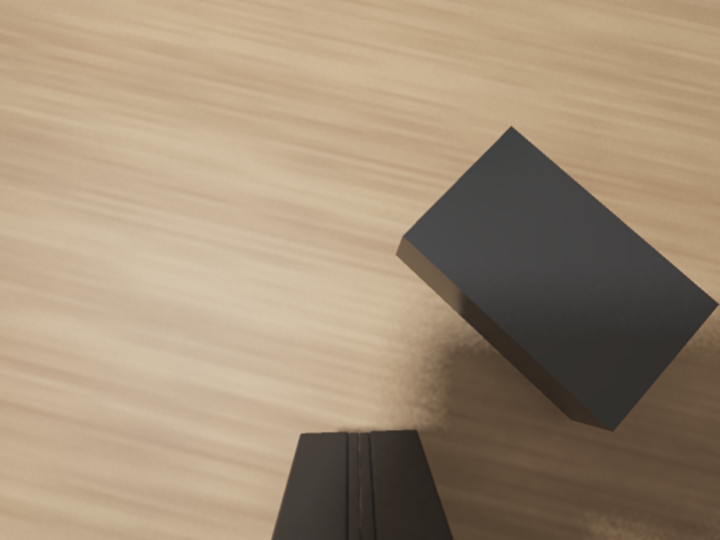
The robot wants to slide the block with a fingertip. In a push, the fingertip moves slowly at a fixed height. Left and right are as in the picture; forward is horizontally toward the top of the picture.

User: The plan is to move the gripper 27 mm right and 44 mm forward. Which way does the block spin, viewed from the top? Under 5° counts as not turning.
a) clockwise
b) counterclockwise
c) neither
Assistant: a
